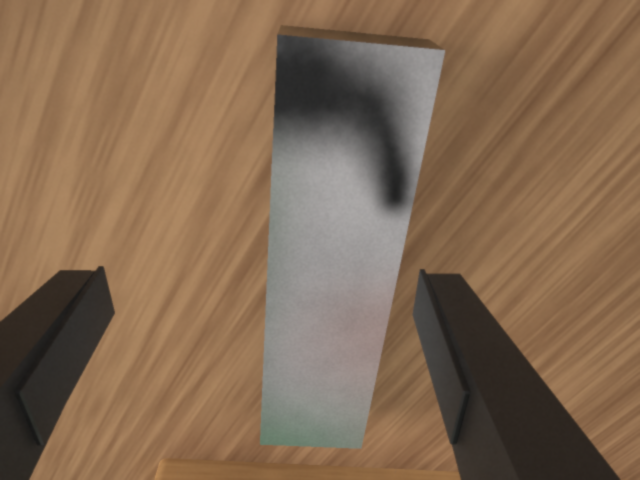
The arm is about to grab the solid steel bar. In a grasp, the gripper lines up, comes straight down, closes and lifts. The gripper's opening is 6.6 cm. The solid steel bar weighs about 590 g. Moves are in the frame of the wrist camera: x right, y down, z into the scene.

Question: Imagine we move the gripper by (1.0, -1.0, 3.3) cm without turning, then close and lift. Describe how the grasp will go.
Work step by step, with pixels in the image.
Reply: Open fingertips: (197, 243) and (428, 246)
Their height above the table: 0.7 cm
Way in: clear.
The fingers overlap it by 0.8 cm from their tips.
Width at the pads: 3.6 cm
Once gripped, the pads press on it head-on.
Weight: about 590 g
Center of mass: (329, 278), 1.2 cm horizontally from the middle of where it's gripped
The pads can hold that.
Answer: It's held firmly, and lifts cleanly.
